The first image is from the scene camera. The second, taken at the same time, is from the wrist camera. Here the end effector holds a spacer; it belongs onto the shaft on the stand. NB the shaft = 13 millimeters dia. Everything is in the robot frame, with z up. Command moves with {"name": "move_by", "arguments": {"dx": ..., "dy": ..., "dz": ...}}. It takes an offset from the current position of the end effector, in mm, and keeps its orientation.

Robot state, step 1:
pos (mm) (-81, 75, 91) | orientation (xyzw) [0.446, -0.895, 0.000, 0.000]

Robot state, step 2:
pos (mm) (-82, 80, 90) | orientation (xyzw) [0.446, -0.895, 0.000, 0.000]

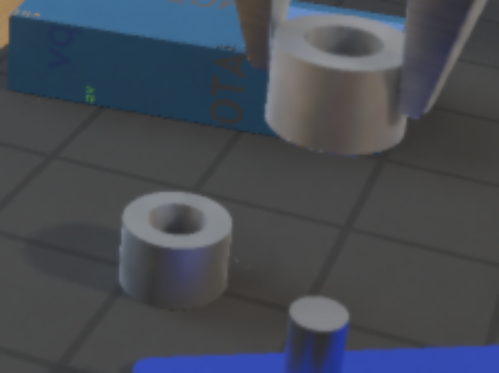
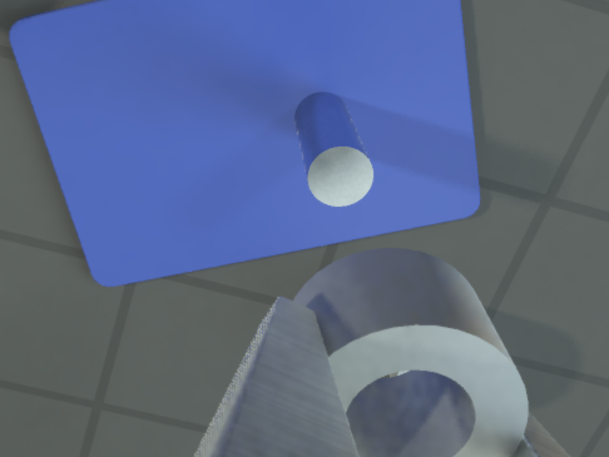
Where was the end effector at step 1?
(-81, 75, 91)
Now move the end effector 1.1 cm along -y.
{"name": "move_by", "arguments": {"dx": 0, "dy": -11, "dz": 0}}
